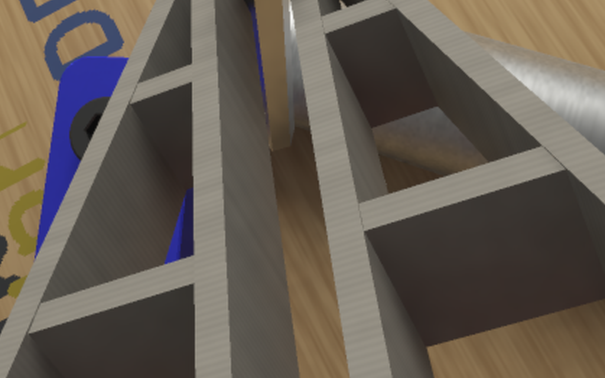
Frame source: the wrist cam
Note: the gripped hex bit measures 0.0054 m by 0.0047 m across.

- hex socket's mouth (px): (103, 131)
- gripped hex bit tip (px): (276, 134)
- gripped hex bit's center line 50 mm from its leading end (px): (264, 13)
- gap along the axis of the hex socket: 1.6 mm
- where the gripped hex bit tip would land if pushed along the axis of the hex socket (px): (278, 136)
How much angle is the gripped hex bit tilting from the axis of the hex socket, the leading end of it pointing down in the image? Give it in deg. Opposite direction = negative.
2
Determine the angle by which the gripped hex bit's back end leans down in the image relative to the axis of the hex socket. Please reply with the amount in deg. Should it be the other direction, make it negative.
-2
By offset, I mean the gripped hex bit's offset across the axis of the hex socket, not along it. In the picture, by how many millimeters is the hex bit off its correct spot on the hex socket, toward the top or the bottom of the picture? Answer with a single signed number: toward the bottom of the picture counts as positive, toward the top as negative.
+2.1 mm
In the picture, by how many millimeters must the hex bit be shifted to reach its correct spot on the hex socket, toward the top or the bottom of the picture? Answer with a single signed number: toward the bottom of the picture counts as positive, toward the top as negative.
-2.1 mm
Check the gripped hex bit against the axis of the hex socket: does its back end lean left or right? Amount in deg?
right, 6 deg
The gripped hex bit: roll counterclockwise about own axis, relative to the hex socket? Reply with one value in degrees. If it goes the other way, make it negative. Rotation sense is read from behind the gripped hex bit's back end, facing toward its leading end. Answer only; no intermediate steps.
21
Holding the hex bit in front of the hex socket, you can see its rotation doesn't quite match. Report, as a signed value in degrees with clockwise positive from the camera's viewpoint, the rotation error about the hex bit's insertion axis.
-21 degrees
